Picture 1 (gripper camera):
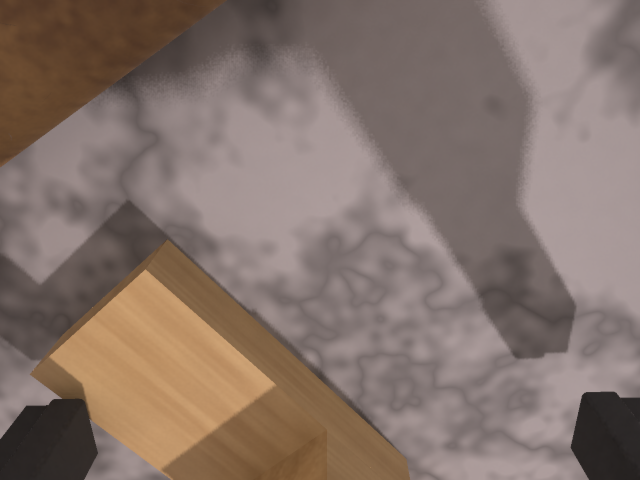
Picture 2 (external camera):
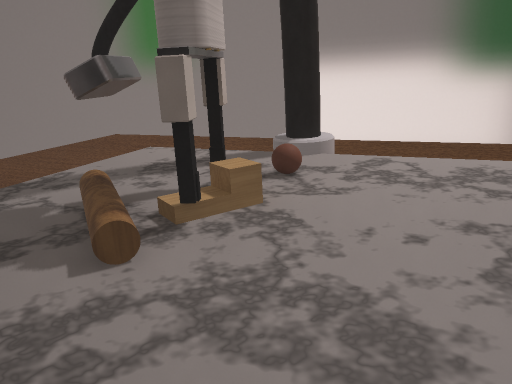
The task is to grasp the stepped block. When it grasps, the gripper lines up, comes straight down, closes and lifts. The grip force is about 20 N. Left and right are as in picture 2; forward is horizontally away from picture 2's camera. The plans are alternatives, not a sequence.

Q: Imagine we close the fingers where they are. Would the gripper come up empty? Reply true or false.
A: true

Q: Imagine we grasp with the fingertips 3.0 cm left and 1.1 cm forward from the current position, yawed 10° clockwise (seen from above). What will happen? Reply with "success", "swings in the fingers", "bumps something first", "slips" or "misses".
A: misses

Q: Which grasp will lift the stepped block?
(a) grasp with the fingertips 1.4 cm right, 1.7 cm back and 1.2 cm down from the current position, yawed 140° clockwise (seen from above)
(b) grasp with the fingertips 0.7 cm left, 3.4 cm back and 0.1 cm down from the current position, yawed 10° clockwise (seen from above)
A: (a)

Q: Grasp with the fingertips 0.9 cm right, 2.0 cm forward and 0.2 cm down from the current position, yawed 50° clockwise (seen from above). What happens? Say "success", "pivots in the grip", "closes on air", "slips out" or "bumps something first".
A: closes on air

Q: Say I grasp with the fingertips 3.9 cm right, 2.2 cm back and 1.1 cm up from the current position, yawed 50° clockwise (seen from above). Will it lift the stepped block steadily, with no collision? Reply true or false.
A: true

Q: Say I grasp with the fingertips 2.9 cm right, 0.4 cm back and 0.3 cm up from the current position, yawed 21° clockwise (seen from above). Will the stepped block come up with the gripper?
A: Yes

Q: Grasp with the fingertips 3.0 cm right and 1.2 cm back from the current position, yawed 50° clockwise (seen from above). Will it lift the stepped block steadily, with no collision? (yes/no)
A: yes

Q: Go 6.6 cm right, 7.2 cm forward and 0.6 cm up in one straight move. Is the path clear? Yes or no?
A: No

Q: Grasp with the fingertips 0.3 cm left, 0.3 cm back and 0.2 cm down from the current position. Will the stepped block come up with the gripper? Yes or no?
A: No

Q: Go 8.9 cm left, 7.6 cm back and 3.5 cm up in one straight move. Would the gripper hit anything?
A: No

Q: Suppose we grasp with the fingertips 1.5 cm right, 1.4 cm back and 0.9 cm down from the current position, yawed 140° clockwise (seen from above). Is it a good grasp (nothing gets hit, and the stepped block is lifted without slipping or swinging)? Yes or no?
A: Yes
